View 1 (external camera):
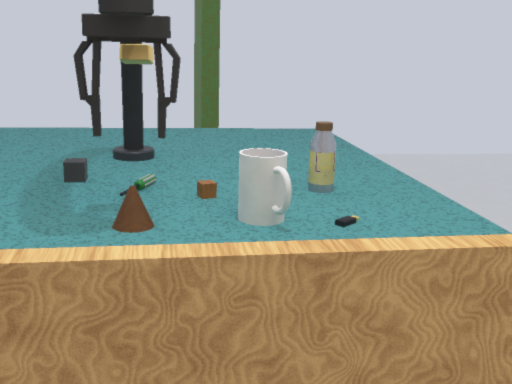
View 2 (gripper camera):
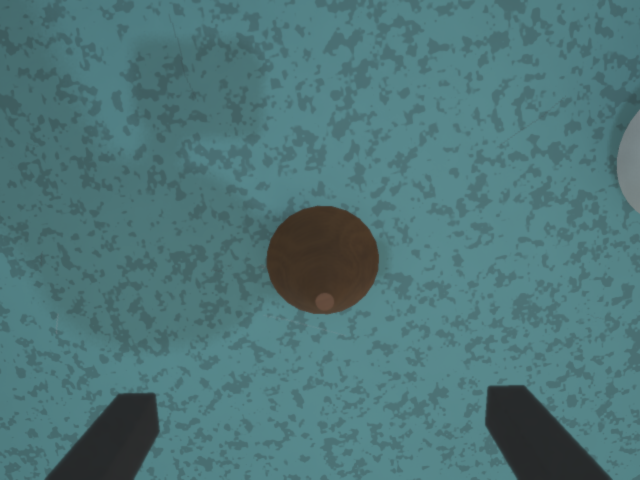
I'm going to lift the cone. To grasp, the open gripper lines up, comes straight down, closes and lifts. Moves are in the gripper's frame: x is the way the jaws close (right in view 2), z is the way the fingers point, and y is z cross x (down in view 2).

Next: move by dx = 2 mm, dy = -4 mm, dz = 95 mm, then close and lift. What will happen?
It's held firmly, and lifts cleanly.

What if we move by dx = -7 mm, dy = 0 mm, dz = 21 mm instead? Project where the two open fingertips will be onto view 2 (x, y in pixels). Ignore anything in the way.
(161, 368) and (434, 362)
